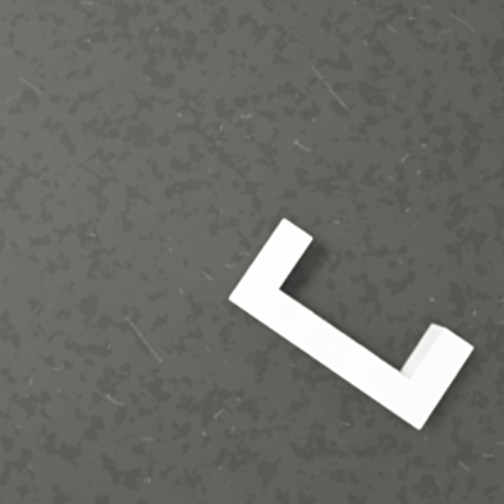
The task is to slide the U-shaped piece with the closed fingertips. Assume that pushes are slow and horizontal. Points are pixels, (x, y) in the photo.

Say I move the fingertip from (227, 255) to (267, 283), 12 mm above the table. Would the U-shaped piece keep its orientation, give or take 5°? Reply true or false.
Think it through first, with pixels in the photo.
In the photo, it goes mostly right.
The center of mass is at (340, 332).
The push's line passes through the center of mass.
Pushing right, through the center of mass, slides it with almost no turn.
Answer: true
